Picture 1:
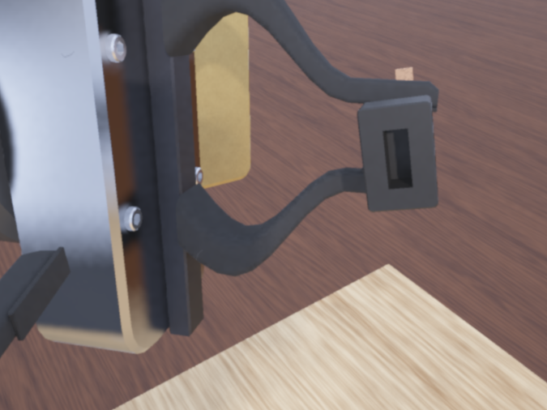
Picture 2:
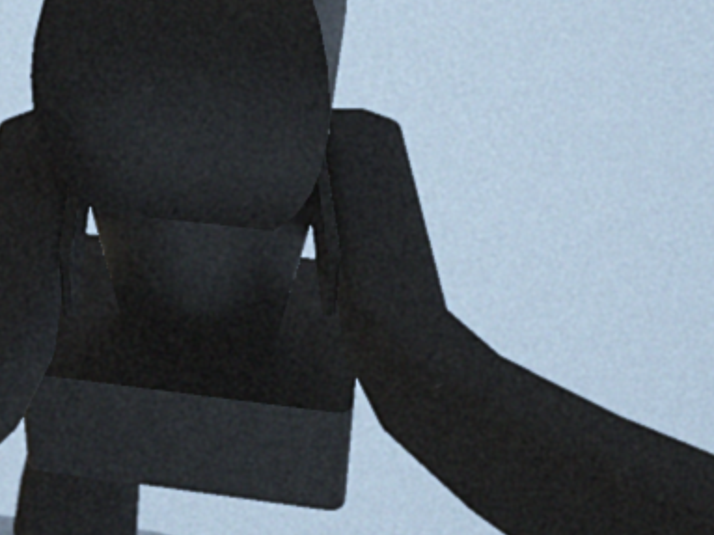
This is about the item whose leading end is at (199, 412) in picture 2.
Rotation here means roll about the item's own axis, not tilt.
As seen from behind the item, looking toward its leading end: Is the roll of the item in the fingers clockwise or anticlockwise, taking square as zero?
clockwise

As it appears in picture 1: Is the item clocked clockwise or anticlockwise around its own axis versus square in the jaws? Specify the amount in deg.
anticlockwise, 10°

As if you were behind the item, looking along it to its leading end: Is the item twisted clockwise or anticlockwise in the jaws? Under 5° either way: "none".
clockwise

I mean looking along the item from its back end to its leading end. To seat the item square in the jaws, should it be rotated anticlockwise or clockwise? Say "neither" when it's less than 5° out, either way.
anticlockwise
